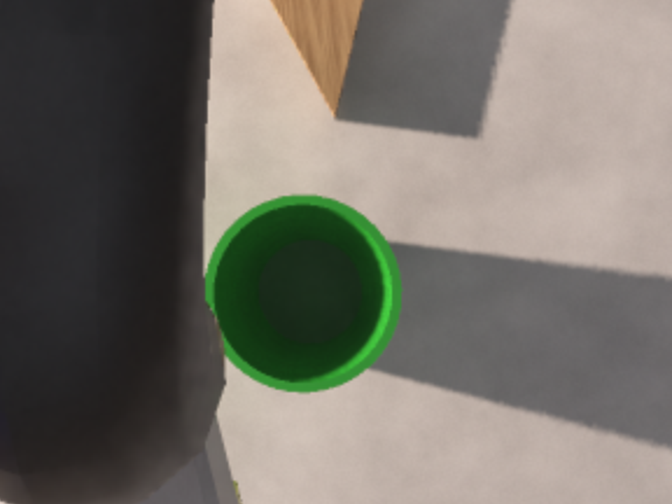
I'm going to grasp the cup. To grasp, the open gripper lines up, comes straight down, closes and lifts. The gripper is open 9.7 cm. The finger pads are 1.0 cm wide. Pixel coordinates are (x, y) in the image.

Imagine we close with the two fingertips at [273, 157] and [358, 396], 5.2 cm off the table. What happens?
It's held firmly, and lifts cleanly.
